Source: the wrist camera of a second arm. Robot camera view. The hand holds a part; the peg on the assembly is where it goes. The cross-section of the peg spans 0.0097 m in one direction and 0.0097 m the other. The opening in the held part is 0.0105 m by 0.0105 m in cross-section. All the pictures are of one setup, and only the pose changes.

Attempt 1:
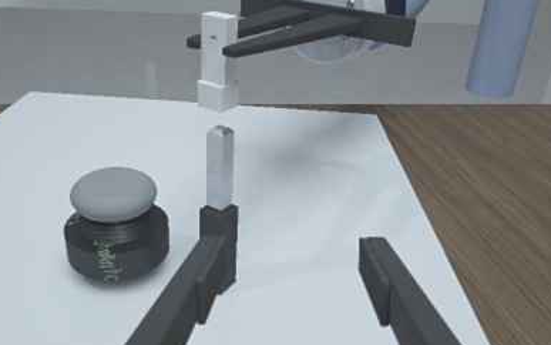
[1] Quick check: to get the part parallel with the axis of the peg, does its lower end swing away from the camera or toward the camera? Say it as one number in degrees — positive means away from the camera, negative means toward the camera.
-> 0
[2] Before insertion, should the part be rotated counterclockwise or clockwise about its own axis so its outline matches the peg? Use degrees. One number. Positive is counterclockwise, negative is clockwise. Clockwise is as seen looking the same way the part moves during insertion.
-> 1
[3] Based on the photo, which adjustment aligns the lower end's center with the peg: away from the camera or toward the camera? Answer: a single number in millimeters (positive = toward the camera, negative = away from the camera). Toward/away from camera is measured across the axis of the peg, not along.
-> 0.0
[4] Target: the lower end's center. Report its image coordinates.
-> (218,106)
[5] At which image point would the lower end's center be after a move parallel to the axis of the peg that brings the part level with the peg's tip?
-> (217,127)
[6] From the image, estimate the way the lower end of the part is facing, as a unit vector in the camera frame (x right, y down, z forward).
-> [-0.07, 0.87, 0.48]
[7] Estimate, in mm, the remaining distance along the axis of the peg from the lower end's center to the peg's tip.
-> 11.0 mm

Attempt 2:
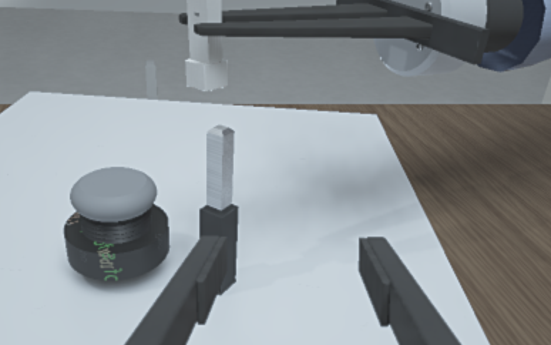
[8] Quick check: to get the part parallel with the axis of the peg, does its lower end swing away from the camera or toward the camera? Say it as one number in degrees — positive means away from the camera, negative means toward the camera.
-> 2
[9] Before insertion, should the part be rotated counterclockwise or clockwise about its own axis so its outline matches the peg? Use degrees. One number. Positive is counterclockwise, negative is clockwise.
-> 12
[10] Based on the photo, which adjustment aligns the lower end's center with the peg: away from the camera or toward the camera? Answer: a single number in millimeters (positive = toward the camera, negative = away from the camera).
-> 4.2
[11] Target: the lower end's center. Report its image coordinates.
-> (207,85)
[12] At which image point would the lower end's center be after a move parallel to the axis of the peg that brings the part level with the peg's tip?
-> (207,123)
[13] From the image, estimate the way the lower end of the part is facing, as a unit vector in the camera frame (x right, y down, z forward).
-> [-0.02, 0.89, 0.46]
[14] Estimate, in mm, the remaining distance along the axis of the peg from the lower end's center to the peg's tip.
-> 19.3 mm
